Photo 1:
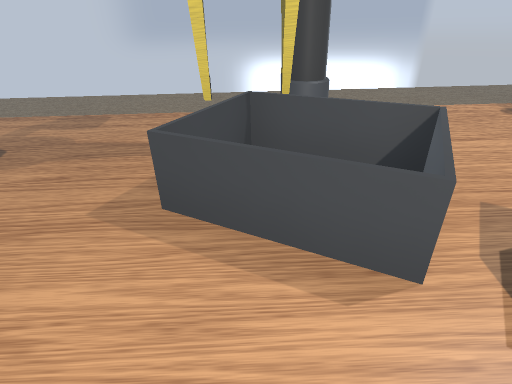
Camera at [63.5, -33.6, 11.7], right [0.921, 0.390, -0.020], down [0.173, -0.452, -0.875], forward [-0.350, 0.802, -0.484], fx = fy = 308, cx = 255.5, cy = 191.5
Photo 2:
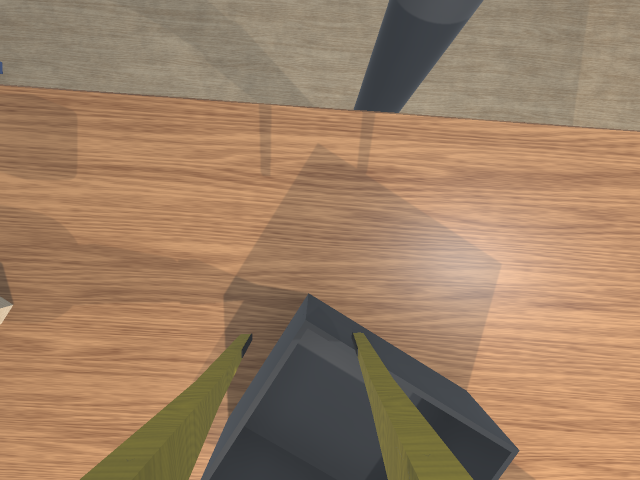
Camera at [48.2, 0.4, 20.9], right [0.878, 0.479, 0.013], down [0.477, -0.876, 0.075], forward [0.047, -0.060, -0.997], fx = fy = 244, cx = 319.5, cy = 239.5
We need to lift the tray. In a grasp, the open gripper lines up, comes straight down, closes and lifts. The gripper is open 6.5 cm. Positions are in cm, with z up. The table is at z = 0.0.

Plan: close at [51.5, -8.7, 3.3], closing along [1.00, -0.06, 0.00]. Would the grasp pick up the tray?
Yes.
